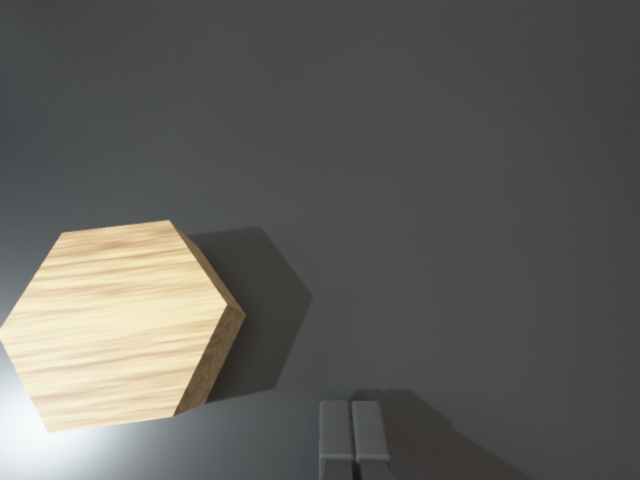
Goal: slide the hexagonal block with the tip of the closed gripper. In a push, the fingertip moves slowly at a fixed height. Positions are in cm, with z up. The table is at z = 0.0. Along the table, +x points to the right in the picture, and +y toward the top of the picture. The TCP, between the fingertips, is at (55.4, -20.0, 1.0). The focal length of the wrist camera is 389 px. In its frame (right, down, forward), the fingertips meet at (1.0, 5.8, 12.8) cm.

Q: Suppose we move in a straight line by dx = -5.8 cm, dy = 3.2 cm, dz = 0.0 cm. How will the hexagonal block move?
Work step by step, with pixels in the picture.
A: The push goes from (349, 417) to (184, 319).
In the picture, it goes mostly left.
The center of mass is at (137, 323). Projected to the push's height, it's at (144, 324).
The push's line passes above the center of mass.
Pushing left, above the center of mass, turns it counterclockwise.
Answer: It slides, and turns counterclockwise by about 15° (seen from above).
